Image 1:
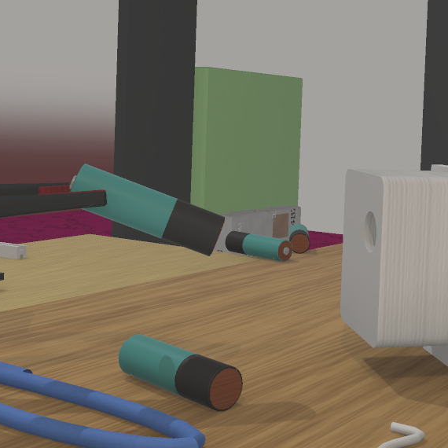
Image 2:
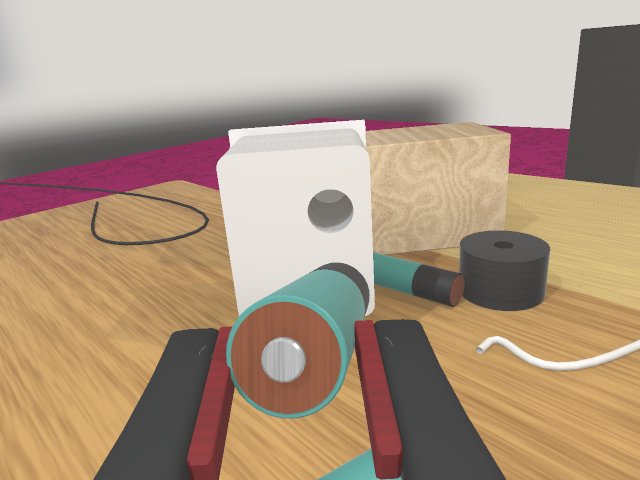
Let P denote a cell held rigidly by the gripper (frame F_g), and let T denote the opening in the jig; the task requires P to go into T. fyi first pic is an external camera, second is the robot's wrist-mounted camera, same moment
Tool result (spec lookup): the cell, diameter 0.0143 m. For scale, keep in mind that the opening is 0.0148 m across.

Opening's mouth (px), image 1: x=370, y=231
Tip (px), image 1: x=217, y=236
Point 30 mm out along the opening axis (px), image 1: x=287, y=231
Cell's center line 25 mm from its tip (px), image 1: x=147, y=210
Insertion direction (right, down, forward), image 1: [0.96, 0.03, 0.28]
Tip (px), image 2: x=336, y=295
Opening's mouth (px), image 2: x=330, y=211
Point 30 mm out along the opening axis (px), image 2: x=332, y=246
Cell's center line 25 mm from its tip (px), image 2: x=318, y=316
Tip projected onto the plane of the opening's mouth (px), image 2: x=331, y=216
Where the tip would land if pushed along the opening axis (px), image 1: x=369, y=236
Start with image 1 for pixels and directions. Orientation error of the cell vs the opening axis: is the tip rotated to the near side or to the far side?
Near side
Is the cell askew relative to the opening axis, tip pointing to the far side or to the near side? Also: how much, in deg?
Near side, 5°
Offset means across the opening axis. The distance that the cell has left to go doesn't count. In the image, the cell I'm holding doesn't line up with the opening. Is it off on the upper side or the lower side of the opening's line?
lower
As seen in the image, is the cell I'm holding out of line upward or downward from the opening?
downward
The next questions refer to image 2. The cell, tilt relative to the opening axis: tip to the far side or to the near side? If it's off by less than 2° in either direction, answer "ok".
Far side
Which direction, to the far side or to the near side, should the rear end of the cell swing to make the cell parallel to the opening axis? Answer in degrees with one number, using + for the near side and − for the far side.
-20
